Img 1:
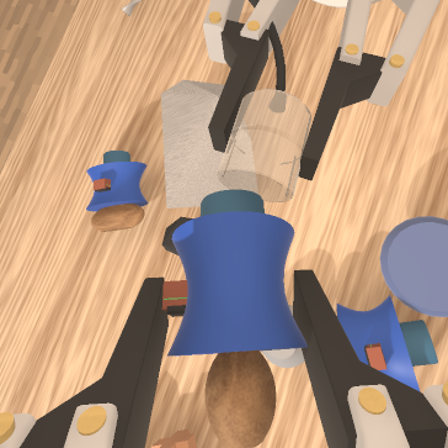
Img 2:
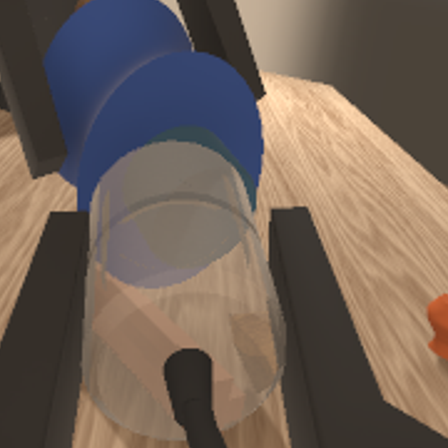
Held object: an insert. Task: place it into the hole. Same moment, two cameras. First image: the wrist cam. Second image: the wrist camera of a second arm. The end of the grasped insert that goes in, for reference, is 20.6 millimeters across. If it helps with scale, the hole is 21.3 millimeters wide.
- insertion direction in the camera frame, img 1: [0.27, -0.87, 0.41]
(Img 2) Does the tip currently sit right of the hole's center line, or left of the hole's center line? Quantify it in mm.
right, 5.6 mm
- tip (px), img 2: (206,218)
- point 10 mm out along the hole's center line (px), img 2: (165,174)
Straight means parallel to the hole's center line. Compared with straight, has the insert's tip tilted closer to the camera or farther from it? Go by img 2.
Farther from the camera.
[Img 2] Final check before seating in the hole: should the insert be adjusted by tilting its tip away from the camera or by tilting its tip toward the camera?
It should be adjusted by tilting its tip 7° toward the camera.
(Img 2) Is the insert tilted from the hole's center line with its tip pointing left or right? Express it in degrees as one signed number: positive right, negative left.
18
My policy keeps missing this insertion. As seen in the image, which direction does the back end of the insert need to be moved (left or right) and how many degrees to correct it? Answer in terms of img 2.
Right, 18 degrees
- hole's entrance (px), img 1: (254,187)
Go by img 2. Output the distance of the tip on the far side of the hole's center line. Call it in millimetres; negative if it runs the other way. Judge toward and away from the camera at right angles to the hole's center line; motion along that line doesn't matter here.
6.3
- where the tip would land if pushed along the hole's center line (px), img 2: (209,237)
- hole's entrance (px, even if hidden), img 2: (169,210)
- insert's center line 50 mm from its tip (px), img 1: (240,384)
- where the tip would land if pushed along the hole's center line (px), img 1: (236,188)
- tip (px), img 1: (232,201)
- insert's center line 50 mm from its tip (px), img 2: (109,82)
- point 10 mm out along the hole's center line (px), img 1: (246,217)
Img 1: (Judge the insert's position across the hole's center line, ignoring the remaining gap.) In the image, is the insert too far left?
Yes
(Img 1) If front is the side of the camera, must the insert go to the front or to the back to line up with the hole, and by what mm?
To the front, 6.3 mm.
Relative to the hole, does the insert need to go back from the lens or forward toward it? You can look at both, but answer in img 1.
Forward toward the lens, 6.3 mm.
